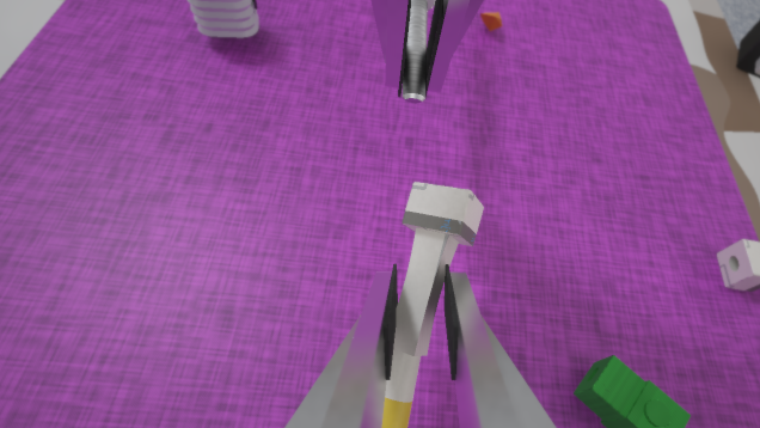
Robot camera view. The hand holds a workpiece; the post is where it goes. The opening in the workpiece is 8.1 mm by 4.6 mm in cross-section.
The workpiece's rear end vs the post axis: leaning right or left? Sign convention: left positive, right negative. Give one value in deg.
15
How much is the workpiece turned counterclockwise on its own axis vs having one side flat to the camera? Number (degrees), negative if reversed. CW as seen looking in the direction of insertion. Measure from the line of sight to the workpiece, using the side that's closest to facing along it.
24
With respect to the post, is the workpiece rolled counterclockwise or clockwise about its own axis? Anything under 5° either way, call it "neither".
Counterclockwise
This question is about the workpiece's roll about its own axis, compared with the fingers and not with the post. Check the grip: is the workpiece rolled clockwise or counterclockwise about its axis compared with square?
Counterclockwise
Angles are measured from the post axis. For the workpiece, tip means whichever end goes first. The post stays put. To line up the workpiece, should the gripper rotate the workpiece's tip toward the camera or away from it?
Rotate the tip 15° away from the camera.
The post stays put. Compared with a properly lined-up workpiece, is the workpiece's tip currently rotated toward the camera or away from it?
The tip is rotated 15° toward the camera.
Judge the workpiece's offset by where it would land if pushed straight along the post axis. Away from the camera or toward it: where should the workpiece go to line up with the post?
Toward it
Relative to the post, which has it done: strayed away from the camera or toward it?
away
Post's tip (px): (413, 100)
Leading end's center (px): (449, 194)
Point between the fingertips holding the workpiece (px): (420, 286)
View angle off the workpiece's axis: 75°
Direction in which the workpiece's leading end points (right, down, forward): [0.28, -0.96, 0.07]
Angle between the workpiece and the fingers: 63°
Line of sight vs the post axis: 47°
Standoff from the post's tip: 30.5 mm
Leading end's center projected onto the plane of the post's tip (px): (449, 113)
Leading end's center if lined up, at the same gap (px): (410, 184)
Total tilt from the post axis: 21°
